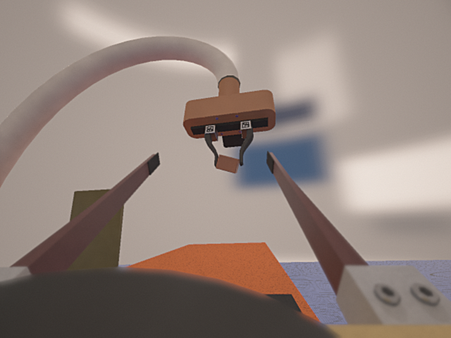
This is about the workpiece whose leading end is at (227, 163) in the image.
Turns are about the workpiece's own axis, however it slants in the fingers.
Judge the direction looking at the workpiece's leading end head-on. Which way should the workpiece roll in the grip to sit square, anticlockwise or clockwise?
Anticlockwise

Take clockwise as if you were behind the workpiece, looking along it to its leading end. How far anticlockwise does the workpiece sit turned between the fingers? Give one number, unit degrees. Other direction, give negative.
19

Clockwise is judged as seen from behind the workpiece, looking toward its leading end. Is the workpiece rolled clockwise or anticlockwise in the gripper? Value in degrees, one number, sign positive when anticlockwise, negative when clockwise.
19
